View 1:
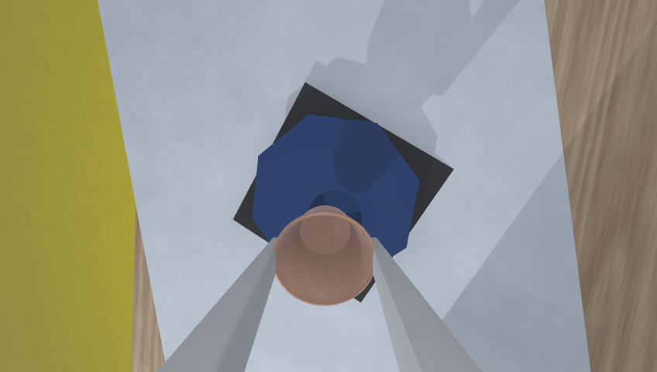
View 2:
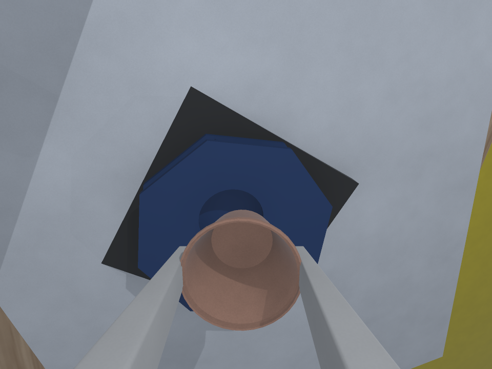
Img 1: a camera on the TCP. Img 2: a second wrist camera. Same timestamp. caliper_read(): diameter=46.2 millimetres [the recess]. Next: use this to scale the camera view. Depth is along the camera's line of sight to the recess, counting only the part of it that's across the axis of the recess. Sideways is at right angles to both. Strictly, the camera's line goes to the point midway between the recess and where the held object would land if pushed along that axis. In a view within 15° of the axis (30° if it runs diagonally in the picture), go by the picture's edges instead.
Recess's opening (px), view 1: (334, 217)
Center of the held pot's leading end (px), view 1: (325, 230)
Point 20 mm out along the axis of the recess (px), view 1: (331, 223)
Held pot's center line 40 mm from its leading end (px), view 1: (324, 259)
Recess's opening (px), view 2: (231, 219)
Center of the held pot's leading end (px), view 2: (242, 240)
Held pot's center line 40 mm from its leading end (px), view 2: (241, 275)
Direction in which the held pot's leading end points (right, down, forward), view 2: [0.00, -0.25, 0.97]
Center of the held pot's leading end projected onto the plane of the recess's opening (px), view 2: (235, 216)
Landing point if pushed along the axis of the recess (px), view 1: (331, 219)

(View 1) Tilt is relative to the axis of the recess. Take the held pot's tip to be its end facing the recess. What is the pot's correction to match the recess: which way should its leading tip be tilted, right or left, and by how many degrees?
Right, 12 degrees

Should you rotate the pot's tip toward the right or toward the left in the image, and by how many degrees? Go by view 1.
Toward the right, 12°

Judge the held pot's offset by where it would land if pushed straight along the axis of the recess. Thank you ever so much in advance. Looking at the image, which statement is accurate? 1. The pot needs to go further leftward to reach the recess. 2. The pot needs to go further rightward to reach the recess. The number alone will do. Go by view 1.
2

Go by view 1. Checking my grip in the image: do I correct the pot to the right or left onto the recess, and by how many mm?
Right, 1 mm

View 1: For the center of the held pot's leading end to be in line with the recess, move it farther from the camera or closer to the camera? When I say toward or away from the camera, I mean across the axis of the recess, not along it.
Closer

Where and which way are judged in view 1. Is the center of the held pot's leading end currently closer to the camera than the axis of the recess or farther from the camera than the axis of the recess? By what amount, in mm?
Farther, 3 mm
